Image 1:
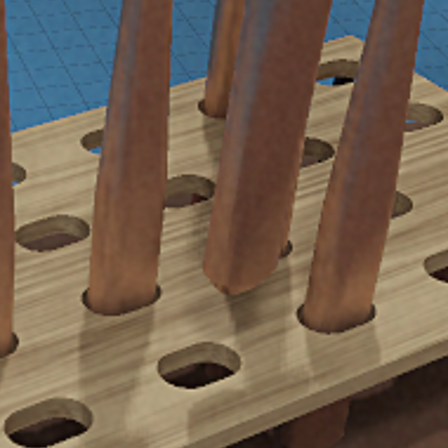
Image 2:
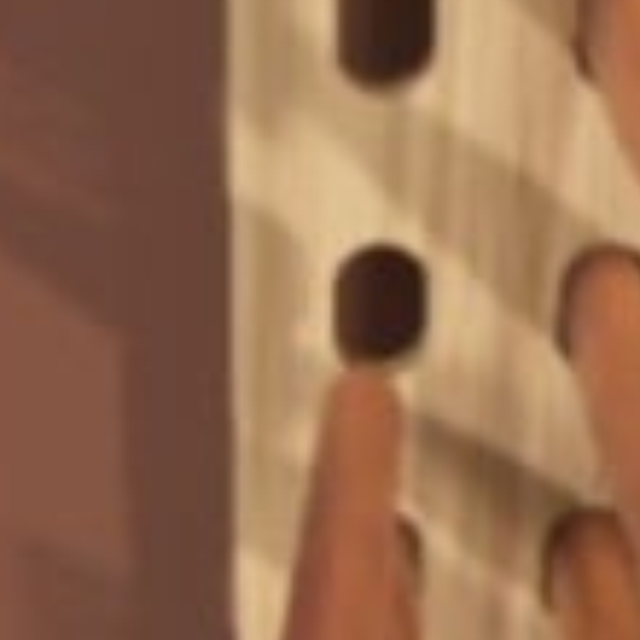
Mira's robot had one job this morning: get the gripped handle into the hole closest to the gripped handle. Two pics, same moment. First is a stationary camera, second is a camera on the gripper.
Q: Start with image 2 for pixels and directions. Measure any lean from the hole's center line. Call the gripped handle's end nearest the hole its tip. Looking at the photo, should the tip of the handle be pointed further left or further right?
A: It should be pointed further left.

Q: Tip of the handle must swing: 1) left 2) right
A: 1

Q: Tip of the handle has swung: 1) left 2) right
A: 2

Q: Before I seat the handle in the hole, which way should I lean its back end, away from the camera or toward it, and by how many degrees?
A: Away from the camera, by 2.5 degrees.

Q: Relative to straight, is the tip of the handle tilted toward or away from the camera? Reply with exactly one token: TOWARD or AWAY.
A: AWAY

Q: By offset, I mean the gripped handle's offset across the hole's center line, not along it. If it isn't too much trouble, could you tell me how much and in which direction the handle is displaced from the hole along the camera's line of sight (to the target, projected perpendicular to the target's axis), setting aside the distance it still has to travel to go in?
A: 3.8 mm away from the camera

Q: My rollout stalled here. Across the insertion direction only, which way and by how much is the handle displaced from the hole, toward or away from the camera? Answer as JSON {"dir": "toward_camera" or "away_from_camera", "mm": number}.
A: {"dir": "away_from_camera", "mm": 3.8}

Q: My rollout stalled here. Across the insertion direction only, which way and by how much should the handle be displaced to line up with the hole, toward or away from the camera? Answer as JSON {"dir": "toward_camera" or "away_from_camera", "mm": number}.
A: {"dir": "toward_camera", "mm": 3.8}

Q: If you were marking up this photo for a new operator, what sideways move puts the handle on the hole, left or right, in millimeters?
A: Right, 2.7 mm
